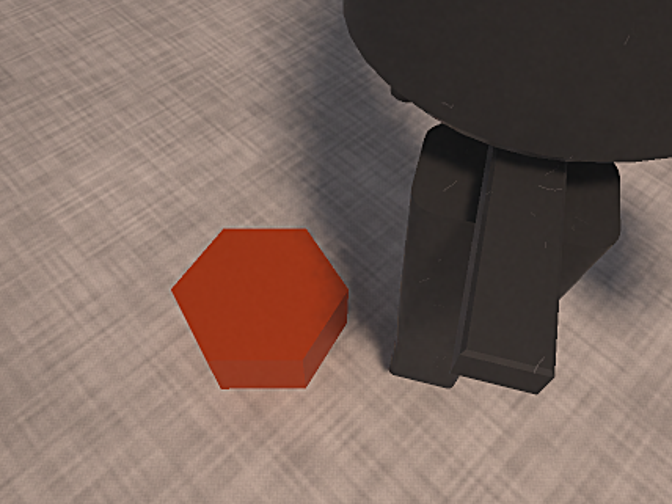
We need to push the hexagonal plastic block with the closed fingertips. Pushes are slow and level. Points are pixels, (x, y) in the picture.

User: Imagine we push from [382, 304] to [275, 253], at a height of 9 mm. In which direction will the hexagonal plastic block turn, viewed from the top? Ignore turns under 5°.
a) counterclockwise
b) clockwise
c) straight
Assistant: a
